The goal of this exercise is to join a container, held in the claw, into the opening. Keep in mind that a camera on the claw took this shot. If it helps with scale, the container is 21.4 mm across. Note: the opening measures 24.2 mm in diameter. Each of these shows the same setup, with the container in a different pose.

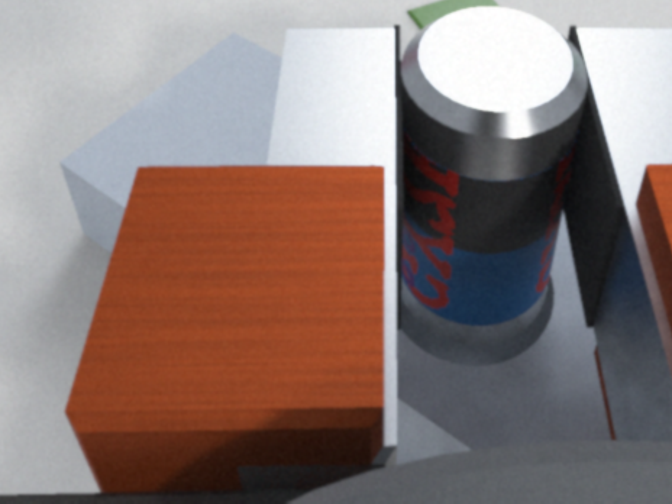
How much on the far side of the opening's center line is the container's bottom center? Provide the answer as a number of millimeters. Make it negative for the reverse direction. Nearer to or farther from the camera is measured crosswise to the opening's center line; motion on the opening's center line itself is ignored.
0.4

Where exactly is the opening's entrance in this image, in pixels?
(470, 285)

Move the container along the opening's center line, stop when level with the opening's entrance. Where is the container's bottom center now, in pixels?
(471, 283)

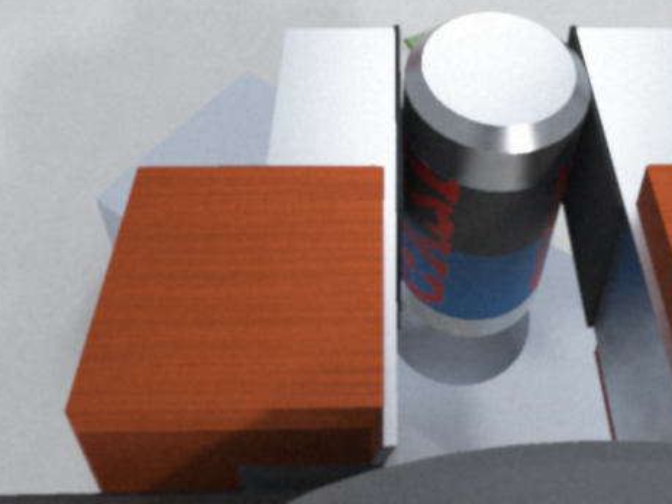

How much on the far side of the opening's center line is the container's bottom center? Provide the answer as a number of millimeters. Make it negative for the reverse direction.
-5.0

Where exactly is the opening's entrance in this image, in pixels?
(457, 313)

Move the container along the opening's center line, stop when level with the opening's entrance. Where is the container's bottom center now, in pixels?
(456, 342)

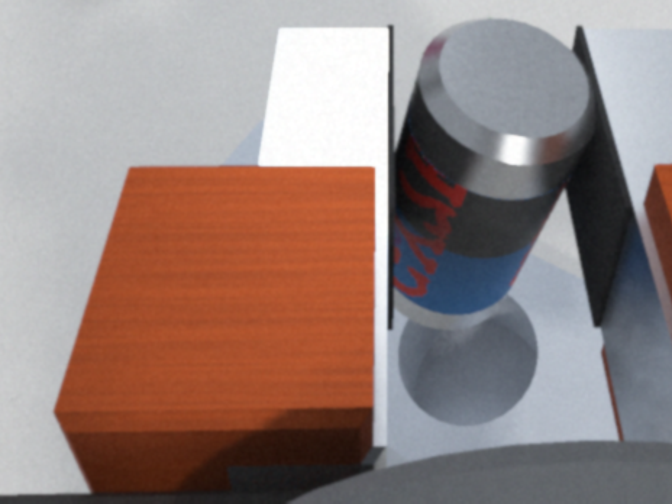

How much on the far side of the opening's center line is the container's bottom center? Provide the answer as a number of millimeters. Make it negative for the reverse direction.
0.6

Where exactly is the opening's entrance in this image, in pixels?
(467, 350)

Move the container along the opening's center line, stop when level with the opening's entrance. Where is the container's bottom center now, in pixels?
(466, 346)

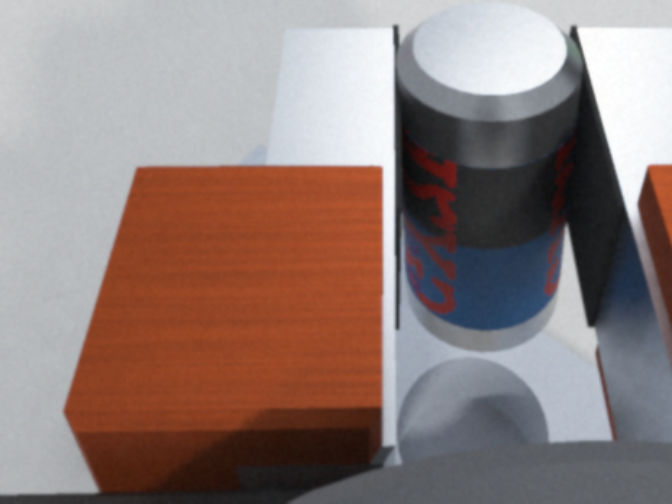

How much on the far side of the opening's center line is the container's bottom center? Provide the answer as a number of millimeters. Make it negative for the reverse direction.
6.8

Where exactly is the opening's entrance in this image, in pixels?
(472, 432)

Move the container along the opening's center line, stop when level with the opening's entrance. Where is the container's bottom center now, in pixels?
(468, 387)

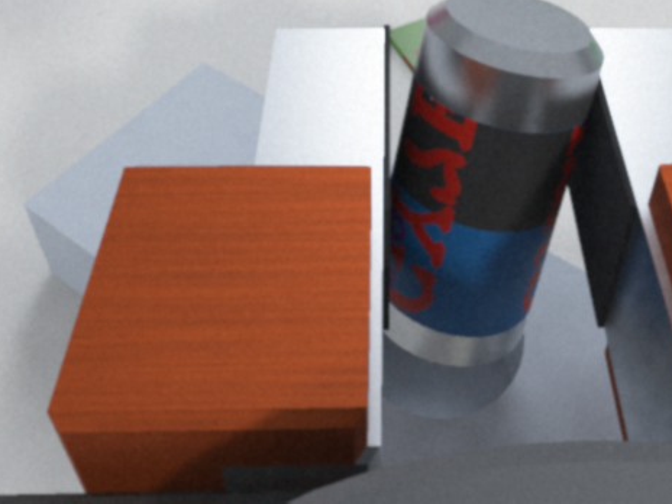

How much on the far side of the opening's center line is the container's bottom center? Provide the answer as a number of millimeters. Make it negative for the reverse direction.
-2.4

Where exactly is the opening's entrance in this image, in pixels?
(439, 332)

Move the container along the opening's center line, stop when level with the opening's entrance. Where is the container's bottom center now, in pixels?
(440, 348)

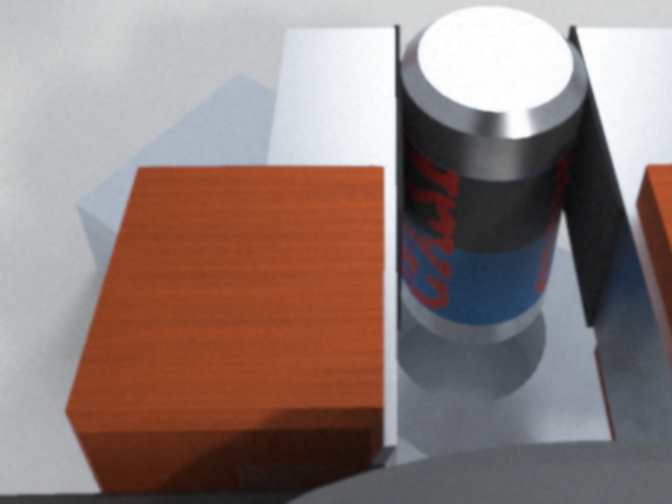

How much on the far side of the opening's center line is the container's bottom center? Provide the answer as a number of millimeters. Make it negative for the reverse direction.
0.0

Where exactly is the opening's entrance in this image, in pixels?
(466, 324)

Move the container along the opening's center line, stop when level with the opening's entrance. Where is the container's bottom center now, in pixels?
(466, 324)

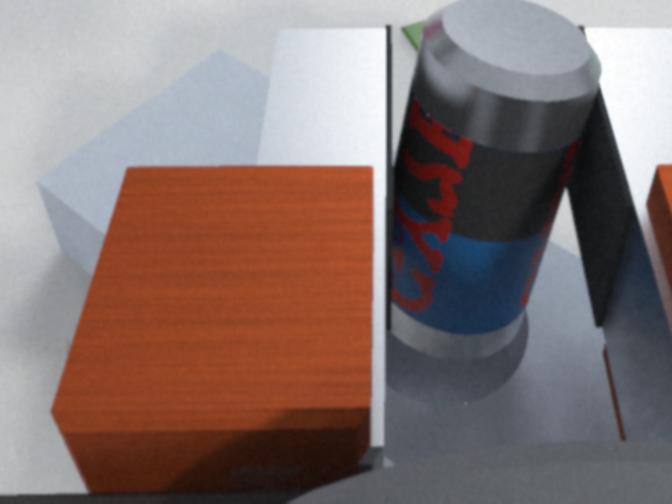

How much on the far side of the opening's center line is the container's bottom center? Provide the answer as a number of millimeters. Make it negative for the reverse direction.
0.1

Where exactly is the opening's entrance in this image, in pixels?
(442, 320)

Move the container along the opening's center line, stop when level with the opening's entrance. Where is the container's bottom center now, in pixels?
(442, 319)

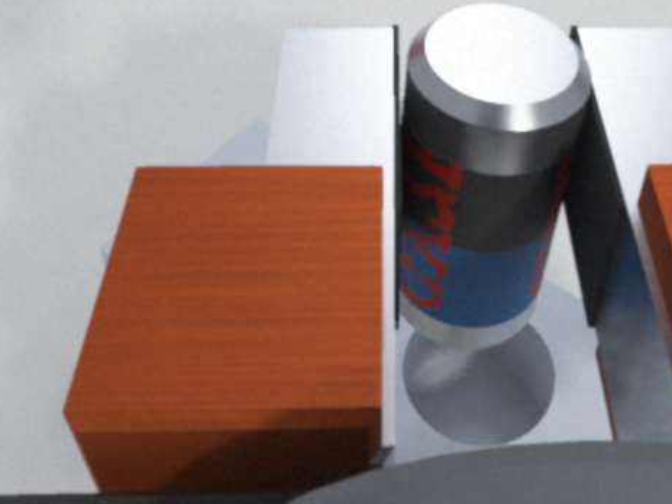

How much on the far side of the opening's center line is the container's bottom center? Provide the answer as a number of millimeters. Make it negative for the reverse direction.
-0.9

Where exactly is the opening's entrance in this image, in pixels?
(478, 368)

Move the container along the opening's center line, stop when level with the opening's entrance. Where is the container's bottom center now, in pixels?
(454, 370)
